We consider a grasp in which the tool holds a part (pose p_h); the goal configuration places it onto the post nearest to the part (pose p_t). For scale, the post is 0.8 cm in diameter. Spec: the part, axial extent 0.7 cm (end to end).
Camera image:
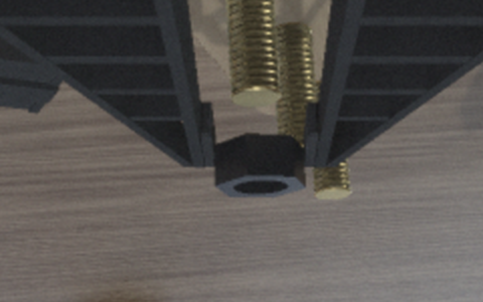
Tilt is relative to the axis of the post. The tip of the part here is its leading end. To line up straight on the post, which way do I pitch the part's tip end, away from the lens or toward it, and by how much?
Away from the lens, 2°
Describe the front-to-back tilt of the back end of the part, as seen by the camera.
Leaning away from the camera
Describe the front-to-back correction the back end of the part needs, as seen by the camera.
Leaning toward the camera
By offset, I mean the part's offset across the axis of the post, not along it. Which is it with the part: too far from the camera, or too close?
Too far from the camera, 4.4 mm.
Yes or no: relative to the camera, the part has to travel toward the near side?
Yes
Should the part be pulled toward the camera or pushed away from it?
pulled
